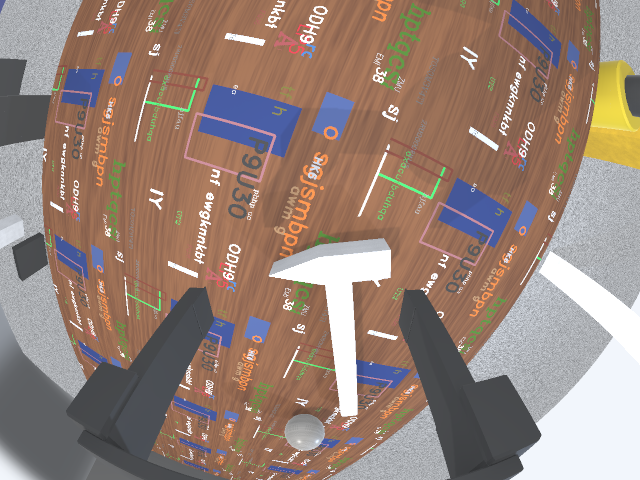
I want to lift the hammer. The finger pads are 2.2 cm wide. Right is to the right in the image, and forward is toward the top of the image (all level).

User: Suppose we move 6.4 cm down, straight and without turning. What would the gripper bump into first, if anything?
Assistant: The hammer

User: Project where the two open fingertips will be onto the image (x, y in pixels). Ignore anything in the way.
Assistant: [242, 254] and [378, 255]
